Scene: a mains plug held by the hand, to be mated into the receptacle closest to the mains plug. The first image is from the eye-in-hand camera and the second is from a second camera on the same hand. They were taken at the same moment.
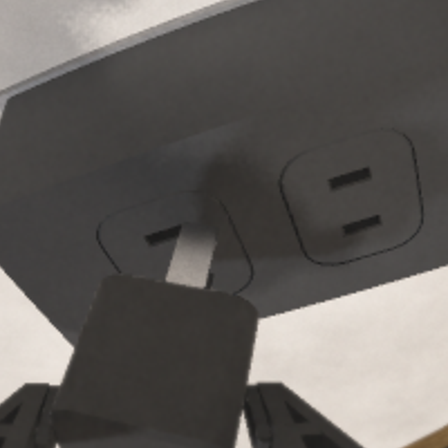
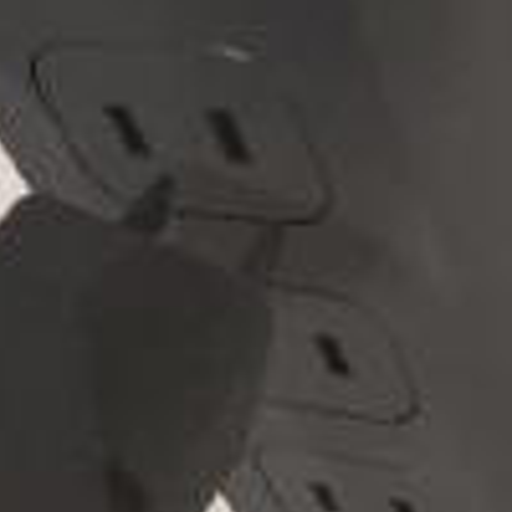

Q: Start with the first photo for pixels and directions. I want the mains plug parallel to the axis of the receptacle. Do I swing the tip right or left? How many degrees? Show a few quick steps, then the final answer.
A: Tip at (199, 249)
30 mm back along its center line: (161, 391)
If it were straight, that would be at (209, 392)
The difference has a component of 48.2 px left
At about 6.55 px/mm, that's 48.2 / 6.55 = 7.4 mm
Its rear end leans asin(7.4 / 30) = 14° that way, so its tip points right
So: left, 14 deg
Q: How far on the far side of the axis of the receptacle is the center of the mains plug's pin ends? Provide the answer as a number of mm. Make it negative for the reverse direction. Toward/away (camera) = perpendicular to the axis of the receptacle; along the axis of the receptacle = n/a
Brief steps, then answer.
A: The first photo: tip at (199, 249), receptacle at (178, 256)
The second photo: tip at (221, 217), receptacle at (177, 135)
Let g be the gap along the axis, d the offset away from the first photo's camera, and s the offset to the right in the first photo
s ≈ 4.1 mm
In the first photo it looks -1.1 mm out along the axis: 0.73 g + 0.68 d - 0.02 s = -1.1
In the second photo it looks 8.3 mm across the axis (right is positive): -0.91 d + 0.41 s = 8.3
Solving: g = 5.4 mm, d = -7.3 mm
So: -7.3
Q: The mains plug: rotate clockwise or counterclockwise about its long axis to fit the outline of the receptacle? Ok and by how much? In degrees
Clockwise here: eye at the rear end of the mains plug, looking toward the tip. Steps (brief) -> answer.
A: Across its tip, its midline runs from (182, 246) to (216, 252)
Matched to the receptacle, that would run from (184, 251) to (215, 248)
So it's rolled about 23° clockwise
So: counterclockwise, 23 deg
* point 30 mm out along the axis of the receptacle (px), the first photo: (183, 388)
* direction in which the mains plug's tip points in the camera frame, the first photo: [0.24, -0.72, 0.65]
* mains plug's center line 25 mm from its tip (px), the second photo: (102, 370)
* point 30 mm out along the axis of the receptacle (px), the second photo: (38, 360)
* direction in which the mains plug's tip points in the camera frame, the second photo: [0.49, -0.60, 0.64]
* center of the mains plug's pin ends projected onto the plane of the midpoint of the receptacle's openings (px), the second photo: (242, 180)
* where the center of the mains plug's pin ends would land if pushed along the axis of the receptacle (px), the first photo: (198, 229)
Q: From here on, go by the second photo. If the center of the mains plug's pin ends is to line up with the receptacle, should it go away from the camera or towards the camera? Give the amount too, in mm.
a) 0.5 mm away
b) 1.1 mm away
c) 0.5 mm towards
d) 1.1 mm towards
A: d
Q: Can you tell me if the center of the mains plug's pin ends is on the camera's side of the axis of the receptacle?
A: no
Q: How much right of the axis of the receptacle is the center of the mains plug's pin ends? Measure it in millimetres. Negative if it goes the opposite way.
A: +8.2
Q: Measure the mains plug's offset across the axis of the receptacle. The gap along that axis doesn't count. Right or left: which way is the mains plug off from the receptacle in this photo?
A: It's off to the right.
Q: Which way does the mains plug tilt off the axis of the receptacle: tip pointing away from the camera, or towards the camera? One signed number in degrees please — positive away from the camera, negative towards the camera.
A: +13
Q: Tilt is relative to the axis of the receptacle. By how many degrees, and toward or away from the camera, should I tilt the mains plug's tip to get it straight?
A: 13 degrees, toward the camera.
